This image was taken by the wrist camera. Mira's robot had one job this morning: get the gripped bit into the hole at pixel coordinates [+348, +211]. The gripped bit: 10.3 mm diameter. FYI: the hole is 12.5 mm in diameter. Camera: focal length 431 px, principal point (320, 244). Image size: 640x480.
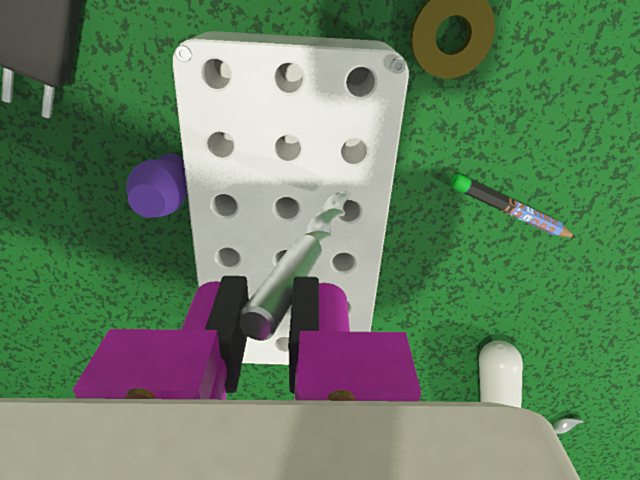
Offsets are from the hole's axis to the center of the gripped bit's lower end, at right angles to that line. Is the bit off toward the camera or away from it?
toward

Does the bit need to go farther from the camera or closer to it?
Farther from the camera, by 11.1 mm.

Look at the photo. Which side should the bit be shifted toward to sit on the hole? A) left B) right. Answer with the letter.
B

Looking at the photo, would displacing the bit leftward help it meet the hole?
No

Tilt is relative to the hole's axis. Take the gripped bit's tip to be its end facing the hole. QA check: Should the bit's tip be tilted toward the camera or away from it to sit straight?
The tip should be tilted 10° toward the camera.

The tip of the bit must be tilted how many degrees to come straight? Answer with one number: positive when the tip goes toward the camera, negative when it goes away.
+10°

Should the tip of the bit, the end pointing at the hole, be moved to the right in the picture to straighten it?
No

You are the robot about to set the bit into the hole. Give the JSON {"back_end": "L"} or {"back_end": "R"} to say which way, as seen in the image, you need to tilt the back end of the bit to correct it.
{"back_end": "R"}
